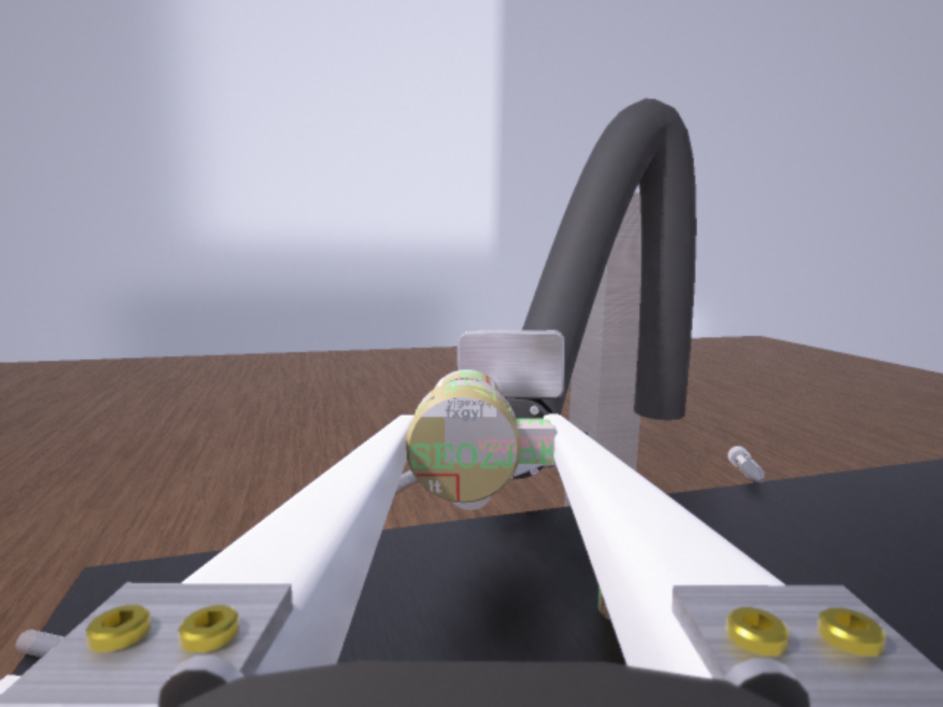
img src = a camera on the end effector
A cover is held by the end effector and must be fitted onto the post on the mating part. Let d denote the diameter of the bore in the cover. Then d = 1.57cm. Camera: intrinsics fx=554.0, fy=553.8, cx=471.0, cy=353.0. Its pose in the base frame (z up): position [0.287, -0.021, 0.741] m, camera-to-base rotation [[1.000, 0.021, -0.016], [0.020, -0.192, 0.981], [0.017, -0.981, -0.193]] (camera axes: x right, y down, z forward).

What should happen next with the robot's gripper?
Tilt the cover's rear end 3 deg to the left, pivoting on its leading end. Shift the cover 0.0060 m to the right and 0.0274 m away from the viewer. Then push it straight on.
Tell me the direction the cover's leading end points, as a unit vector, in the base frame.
[0.00, 1.00, -0.04]
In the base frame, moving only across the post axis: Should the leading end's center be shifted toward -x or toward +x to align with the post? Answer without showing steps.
+x
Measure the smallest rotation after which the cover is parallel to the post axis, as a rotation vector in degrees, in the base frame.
[0, 0, -3]
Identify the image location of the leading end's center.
(467, 406)
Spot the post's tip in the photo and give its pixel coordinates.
(469, 487)
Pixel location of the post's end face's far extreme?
(465, 509)
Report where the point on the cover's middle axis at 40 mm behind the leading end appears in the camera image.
(463, 446)
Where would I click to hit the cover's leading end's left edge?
(430, 398)
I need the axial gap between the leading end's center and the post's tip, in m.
0.0037 m
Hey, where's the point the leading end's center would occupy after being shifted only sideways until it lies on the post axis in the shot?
(468, 492)
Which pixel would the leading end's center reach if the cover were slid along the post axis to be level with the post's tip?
(467, 403)
